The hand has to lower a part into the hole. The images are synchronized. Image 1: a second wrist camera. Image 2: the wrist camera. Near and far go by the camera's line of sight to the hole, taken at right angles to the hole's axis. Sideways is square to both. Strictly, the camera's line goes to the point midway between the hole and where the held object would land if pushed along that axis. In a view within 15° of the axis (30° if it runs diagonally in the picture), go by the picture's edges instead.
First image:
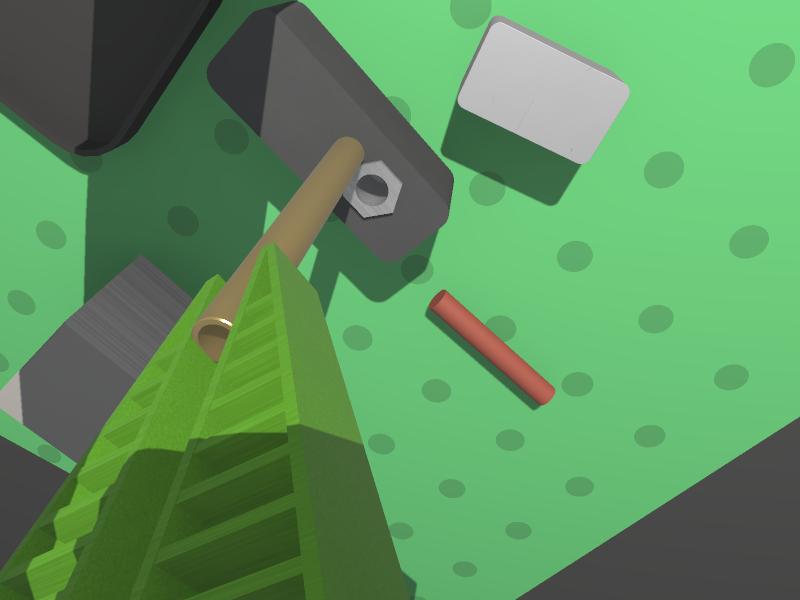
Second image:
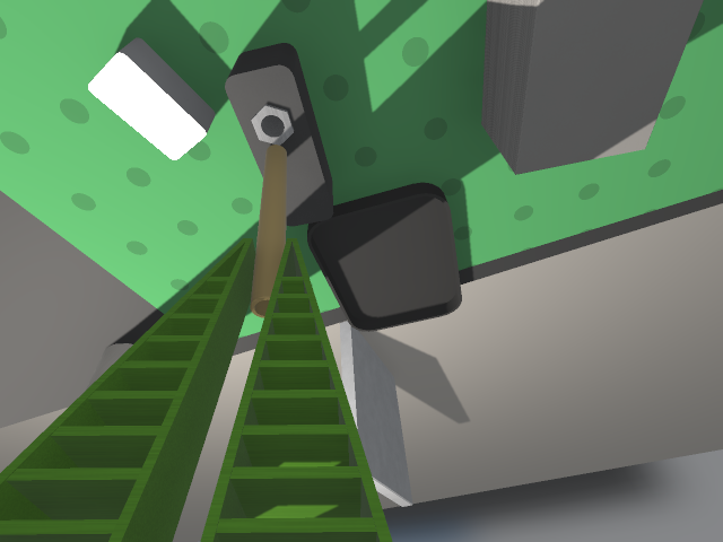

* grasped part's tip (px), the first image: (348, 152)
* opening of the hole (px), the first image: (372, 190)
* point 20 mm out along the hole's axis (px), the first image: (361, 212)
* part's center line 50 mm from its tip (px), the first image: (304, 217)
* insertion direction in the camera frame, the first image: [0.13, -0.50, 0.86]
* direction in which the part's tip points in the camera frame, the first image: [0.16, -0.54, 0.82]
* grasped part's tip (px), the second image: (276, 154)
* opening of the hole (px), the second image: (272, 126)
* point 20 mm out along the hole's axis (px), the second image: (268, 145)
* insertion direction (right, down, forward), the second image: [-0.07, -0.71, 0.70]
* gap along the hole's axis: 0.5 mm
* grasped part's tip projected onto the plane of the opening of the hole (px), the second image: (276, 154)
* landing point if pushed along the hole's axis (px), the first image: (348, 152)
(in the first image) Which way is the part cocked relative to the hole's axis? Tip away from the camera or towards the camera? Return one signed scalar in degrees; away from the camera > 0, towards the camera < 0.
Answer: -4
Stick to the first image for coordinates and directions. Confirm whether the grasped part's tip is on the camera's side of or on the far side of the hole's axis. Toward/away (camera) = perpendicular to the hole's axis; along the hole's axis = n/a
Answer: camera's side
